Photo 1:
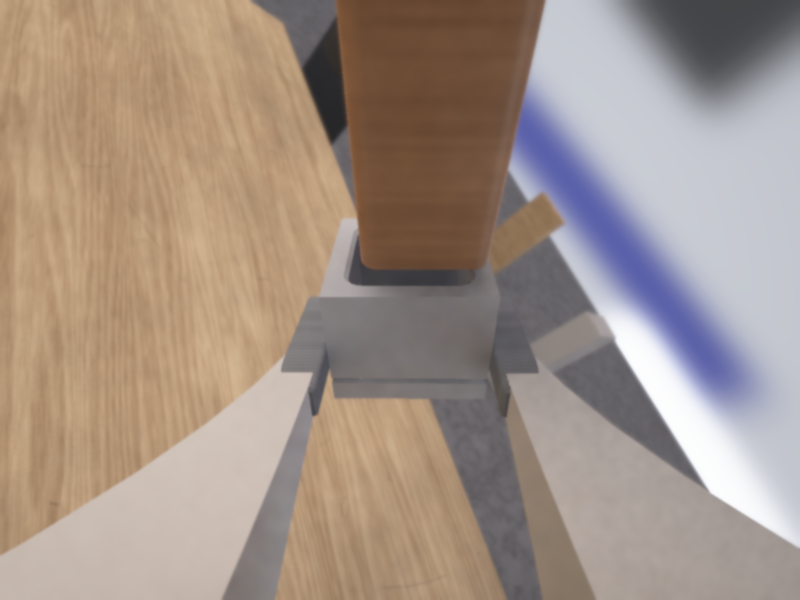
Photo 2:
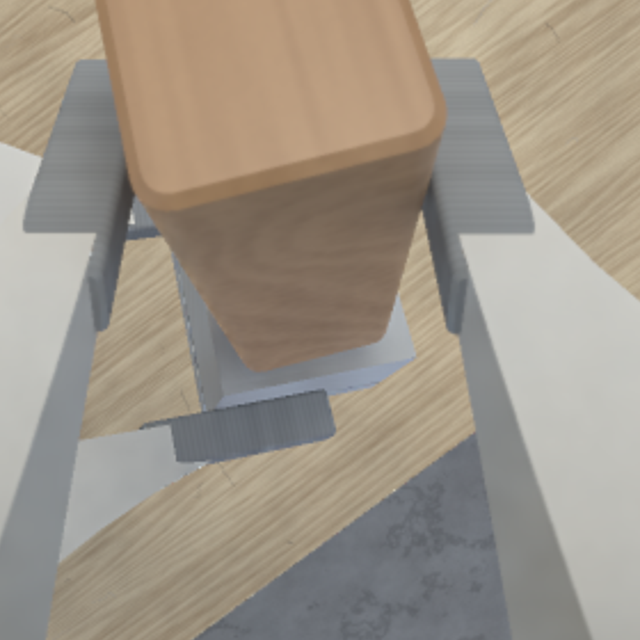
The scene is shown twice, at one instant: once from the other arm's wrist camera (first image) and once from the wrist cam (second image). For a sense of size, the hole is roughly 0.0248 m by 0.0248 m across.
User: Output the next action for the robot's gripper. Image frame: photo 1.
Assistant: Swing the grasped part's rear end 14° away from the viewer, pivoting on its leading end. Move the grasped part 0.3 cm to the left and 0.2 cm away from the viewer. Then slide it straight in.
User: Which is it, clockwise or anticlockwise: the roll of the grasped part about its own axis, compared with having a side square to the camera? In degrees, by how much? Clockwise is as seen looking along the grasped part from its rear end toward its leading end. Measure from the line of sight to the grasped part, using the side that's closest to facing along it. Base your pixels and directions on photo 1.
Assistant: Anticlockwise, 4°
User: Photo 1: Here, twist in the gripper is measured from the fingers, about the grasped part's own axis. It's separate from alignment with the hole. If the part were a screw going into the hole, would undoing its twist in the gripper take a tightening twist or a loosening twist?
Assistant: It would take a tightening twist of 14 degrees.
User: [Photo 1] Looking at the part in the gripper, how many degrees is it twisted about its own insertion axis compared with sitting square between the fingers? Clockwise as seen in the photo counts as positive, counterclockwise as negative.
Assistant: -14°
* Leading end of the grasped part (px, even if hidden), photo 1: [422, 230]
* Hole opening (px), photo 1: [409, 251]
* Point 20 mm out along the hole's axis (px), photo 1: [409, 160]
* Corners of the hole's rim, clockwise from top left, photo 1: [358, 226], [460, 226], [473, 283], [346, 283]
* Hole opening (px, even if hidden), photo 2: [298, 277]
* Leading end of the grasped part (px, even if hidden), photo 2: [299, 285]
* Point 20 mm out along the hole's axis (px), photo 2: [324, 241]
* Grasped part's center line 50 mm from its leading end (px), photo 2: [285, 198]
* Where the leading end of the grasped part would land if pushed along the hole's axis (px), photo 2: [292, 294]
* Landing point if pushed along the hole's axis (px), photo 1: [422, 255]
